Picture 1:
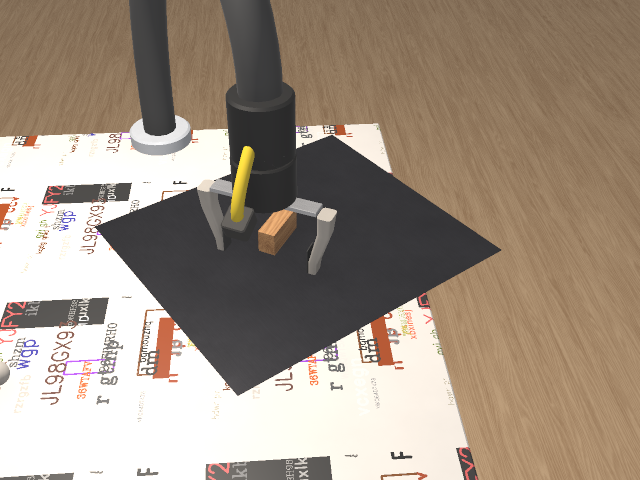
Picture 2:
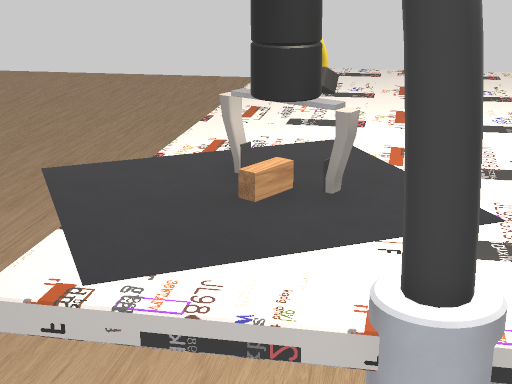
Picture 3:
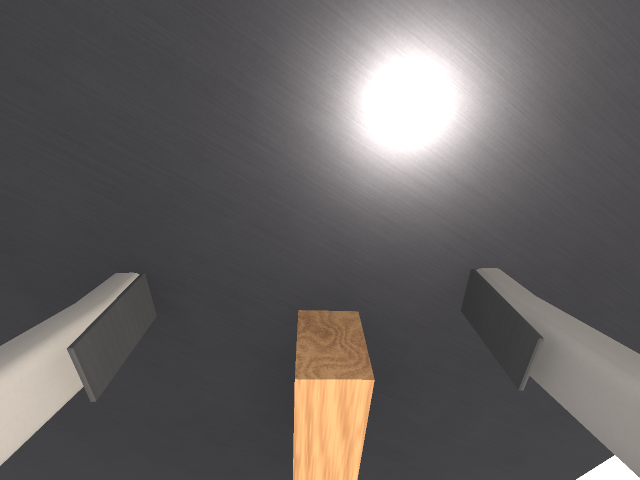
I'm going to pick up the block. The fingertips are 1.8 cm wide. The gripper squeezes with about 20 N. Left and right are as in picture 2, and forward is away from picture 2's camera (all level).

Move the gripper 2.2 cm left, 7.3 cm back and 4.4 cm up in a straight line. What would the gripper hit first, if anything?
Nothing
